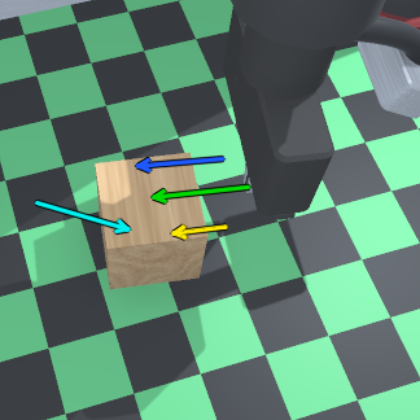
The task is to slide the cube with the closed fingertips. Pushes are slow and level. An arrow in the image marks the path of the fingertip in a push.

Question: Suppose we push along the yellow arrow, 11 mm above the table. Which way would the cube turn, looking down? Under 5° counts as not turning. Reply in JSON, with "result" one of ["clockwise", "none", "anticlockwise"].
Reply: {"result": "none"}
